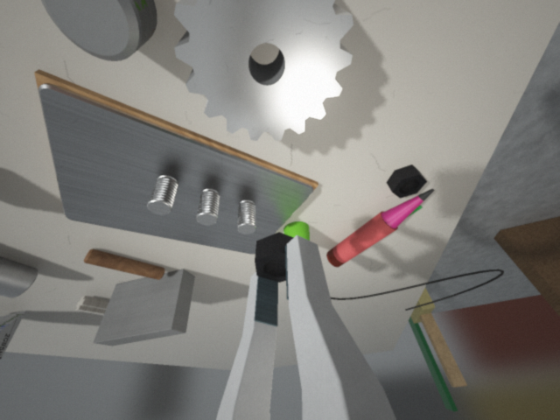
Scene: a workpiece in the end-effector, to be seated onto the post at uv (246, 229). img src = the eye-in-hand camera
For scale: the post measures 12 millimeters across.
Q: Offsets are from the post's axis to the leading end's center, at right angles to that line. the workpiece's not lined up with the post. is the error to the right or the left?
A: to the right
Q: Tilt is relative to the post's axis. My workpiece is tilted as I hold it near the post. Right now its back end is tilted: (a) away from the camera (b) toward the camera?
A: b
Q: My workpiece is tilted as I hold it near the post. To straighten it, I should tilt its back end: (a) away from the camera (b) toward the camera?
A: a
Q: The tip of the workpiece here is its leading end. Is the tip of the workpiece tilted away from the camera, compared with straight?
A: Yes
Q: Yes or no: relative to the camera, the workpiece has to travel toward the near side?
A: No
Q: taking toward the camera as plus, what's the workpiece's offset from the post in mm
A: +29.5 mm
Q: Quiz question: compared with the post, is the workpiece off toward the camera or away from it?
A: Toward it
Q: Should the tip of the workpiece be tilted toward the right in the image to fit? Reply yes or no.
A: no
